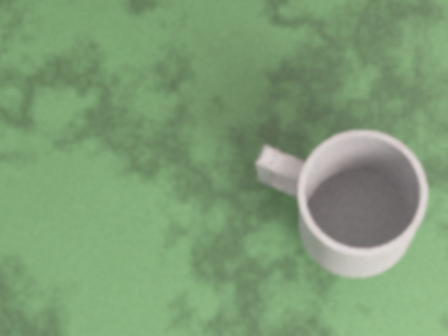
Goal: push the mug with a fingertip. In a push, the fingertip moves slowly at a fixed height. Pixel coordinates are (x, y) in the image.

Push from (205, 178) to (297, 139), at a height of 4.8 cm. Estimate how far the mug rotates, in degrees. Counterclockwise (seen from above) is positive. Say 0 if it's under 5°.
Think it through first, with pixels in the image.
In the image, it goes mostly right.
The center of mass is at (349, 205). Projected to the push's height, it's at (350, 199).
The push's line passes above the center of mass.
Pushing right, above the center of mass, turns it clockwise.
Answer: -27
